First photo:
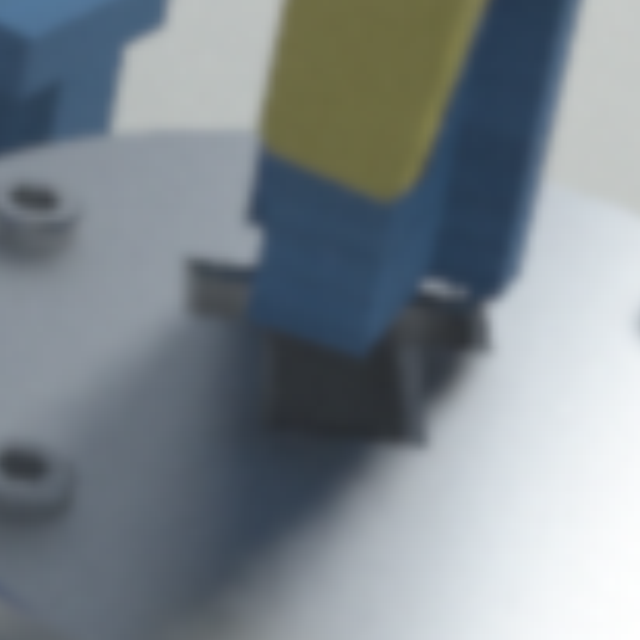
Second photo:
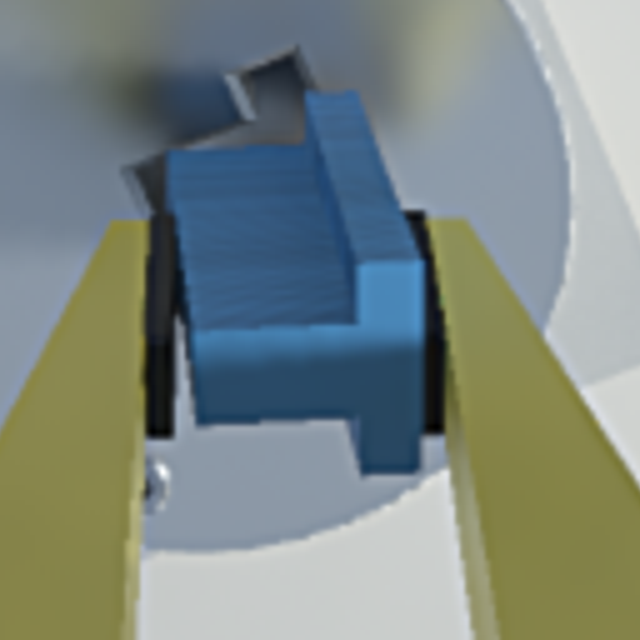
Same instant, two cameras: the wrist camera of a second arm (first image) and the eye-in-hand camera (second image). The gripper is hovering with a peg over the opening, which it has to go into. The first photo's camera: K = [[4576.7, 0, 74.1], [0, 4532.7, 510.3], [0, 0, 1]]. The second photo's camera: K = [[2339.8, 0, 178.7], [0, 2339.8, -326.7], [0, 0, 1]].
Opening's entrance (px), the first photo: (340, 355)
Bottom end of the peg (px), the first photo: (349, 285)
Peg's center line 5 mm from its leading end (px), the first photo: (364, 214)
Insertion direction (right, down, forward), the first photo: [-0.15, 0.83, 0.54]
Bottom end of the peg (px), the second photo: (262, 185)
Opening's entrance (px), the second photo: (239, 177)
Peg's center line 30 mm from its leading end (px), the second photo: (300, 339)
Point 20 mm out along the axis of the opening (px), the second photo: (246, 276)
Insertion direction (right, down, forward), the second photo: [0.00, -0.20, 0.98]
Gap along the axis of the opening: 3.9 mm
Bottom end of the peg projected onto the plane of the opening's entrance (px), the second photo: (261, 168)
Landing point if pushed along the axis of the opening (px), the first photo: (338, 337)

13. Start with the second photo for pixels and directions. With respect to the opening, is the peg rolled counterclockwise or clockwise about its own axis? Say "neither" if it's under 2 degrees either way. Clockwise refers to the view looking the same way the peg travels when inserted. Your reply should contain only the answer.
Clockwise

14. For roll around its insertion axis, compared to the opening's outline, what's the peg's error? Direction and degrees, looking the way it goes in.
Clockwise 22°

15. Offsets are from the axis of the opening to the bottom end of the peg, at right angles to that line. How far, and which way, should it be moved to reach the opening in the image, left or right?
2.0 mm left

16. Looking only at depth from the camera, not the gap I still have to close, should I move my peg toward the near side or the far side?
Toward the far side.

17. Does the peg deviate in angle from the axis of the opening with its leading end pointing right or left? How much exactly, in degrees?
Left, 3 degrees

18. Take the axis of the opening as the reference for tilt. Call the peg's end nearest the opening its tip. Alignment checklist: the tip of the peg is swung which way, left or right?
left

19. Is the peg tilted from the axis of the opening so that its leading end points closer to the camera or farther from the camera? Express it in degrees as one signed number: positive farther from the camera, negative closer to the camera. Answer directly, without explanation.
+1

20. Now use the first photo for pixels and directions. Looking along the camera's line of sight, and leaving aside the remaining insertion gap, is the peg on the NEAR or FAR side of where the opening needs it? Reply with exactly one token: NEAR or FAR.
FAR

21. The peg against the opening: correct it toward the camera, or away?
toward the camera
